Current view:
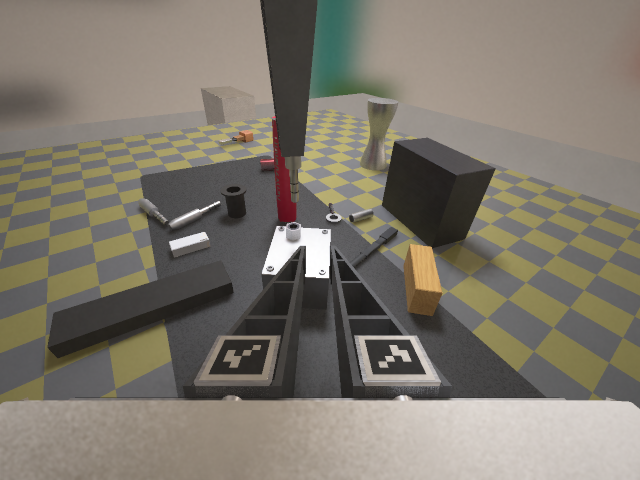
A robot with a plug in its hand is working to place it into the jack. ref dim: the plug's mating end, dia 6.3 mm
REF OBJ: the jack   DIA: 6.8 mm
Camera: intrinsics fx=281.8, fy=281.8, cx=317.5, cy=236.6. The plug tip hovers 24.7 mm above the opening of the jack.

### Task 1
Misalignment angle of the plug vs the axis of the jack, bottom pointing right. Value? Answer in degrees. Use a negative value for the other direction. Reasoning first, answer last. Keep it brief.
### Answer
Bottom at (295, 201)
30 mm back along its center line: (293, 166)
If it were straight, that would be at (294, 165)
The difference has a component of 1.3 px left
At about 1.36 px/mm, that's 1.3 / 1.36 = 1.0 mm
Its tail end leans asin(1.0 / 30) = 2° that way, so its bottom points right
Answer: +2
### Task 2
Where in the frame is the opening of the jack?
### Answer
(293, 226)
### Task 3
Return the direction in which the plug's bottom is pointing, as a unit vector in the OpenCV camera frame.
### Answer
[0.00, 0.78, 0.63]
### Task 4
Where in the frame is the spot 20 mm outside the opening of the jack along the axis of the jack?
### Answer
(293, 206)
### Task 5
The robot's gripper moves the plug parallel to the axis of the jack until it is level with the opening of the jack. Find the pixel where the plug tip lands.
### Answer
(295, 226)
